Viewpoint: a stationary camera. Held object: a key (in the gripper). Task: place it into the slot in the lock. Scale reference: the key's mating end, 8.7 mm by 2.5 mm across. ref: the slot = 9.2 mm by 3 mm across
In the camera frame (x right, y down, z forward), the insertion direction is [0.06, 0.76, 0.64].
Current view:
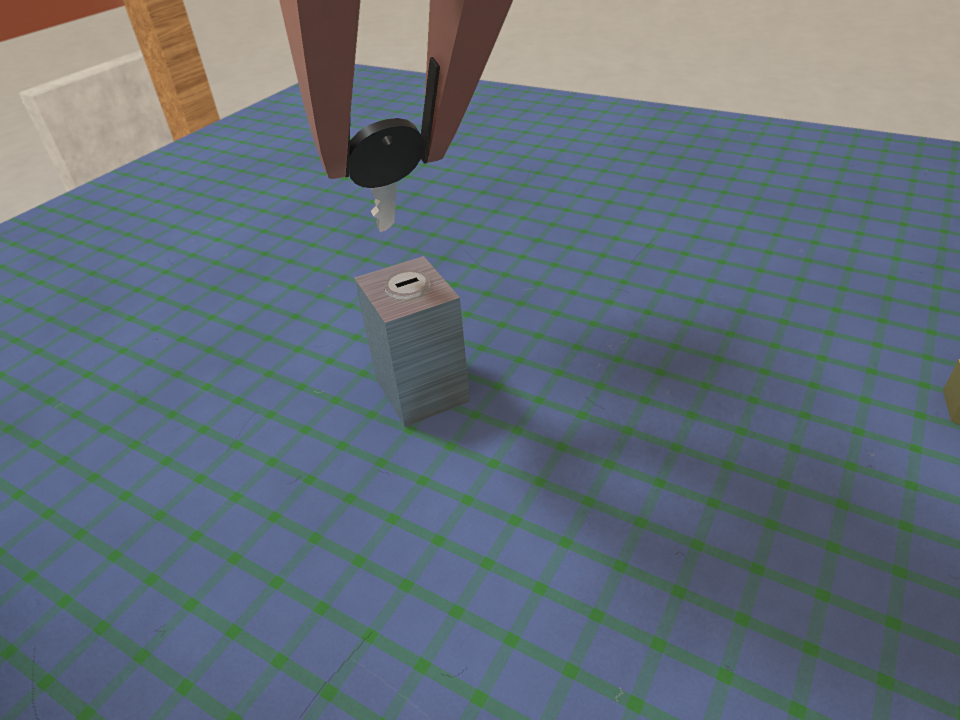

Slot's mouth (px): x=407, y=282
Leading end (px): x=382, y=228
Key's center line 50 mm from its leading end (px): x=385, y=128
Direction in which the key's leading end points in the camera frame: [-0.15, 0.45, 0.88]
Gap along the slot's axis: 22.3 mm
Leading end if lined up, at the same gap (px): x=399, y=232
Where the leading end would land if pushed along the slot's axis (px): x=390, y=278

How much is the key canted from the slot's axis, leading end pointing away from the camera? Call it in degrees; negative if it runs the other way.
+24.7

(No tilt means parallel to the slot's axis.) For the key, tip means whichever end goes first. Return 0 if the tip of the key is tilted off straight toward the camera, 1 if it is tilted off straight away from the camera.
1

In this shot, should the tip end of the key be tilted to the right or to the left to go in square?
It should be tilted to the right.

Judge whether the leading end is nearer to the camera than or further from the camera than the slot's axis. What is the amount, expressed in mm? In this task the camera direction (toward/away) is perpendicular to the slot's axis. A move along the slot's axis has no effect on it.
Further, 4.6 mm

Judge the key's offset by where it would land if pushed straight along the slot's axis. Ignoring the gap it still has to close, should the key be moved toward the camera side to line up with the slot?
Yes
